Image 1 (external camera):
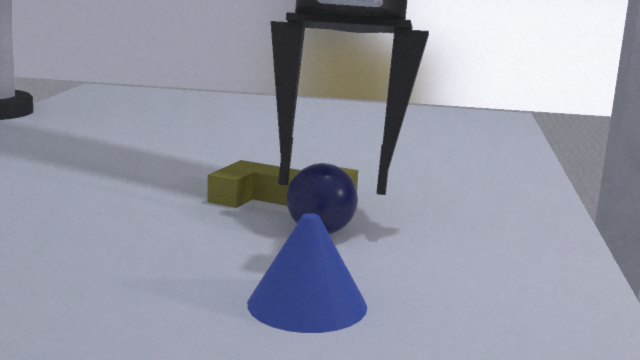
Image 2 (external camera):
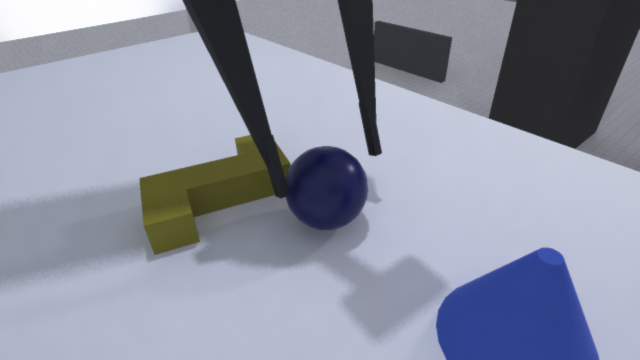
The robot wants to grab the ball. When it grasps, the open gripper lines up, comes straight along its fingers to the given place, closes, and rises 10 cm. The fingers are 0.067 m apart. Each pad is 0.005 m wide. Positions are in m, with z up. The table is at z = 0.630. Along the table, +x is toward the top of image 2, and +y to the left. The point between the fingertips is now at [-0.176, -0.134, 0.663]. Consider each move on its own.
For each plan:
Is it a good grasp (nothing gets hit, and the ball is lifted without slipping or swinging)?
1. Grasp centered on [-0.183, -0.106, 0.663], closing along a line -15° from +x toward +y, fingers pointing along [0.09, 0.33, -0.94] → No
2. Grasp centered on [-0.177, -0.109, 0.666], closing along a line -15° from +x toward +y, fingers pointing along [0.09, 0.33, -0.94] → No
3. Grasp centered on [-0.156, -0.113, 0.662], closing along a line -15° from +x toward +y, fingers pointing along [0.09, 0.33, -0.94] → No
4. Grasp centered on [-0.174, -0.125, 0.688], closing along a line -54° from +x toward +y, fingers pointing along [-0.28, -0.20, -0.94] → No
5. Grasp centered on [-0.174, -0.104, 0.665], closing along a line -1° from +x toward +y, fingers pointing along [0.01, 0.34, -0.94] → No
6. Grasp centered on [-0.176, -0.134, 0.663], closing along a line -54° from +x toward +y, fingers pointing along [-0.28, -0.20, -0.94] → Yes
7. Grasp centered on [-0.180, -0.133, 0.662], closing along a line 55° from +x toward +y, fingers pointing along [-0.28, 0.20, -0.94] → Yes
